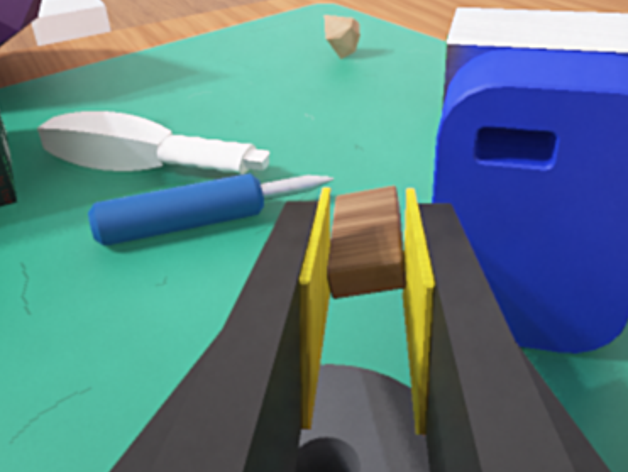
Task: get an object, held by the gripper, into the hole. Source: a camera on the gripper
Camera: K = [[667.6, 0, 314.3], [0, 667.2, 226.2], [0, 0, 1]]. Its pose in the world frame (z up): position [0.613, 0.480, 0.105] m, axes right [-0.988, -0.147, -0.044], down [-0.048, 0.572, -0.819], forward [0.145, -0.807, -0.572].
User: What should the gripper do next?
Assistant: Swing the object's tail end 9.3° left and 12.1° farther from the camera, pivoting on its leading end. Roll it 12.1° clockwise, as seen from its tail end. Shift the object 23.5 mm right and 15.6 mm closer to the camera. Then push it straight in.

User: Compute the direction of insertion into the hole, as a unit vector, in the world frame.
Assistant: [-0.12, -0.99, 0.00]

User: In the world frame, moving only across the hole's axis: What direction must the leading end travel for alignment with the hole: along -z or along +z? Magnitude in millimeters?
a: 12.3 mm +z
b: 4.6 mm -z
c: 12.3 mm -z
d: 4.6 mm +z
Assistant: a

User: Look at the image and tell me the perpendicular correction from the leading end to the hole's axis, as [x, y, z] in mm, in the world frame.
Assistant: [-25.2, 3.0, 12.3]

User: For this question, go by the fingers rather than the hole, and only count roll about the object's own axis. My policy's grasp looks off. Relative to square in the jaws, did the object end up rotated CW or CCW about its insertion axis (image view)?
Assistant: CCW

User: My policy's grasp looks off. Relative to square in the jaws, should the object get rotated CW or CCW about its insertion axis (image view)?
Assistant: CW

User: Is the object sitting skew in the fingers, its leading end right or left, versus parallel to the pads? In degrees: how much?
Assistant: 0.0°

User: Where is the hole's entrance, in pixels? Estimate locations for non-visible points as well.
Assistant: (515, 148)

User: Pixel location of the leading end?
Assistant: (368, 202)

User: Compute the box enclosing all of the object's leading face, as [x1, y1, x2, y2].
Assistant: [338, 186, 398, 217]

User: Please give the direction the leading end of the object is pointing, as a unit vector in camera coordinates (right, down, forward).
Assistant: [0.08, -0.41, 0.91]

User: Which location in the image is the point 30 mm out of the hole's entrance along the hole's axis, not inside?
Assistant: (509, 248)

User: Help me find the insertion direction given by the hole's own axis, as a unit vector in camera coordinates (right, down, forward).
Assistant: [0.26, -0.56, 0.78]

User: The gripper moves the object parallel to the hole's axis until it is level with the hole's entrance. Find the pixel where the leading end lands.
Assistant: (371, 192)
